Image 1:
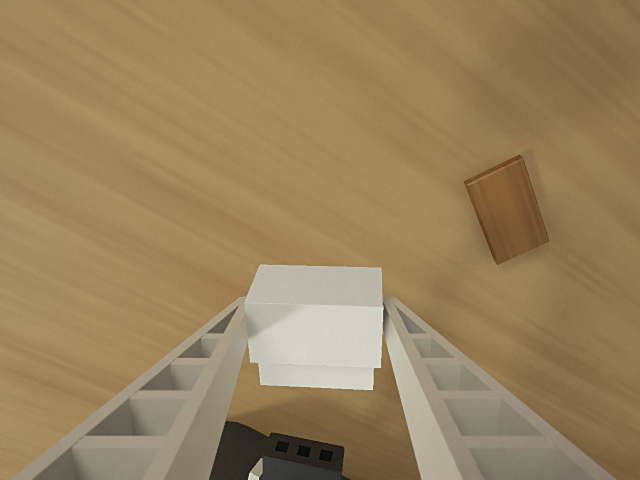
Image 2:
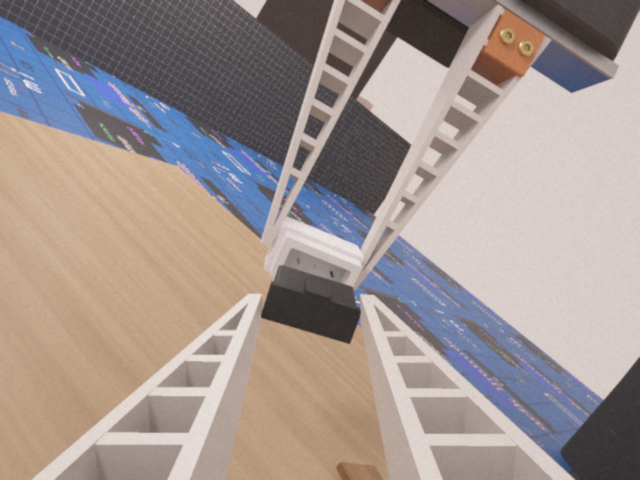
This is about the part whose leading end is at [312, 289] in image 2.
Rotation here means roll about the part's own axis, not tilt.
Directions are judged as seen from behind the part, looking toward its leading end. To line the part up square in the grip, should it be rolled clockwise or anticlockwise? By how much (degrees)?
Anticlockwise, 17°
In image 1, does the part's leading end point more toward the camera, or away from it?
Toward
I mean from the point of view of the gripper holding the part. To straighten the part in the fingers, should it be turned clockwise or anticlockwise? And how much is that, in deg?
Anticlockwise, 17°
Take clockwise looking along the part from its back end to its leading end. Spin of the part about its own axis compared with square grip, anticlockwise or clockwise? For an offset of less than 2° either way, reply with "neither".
Clockwise
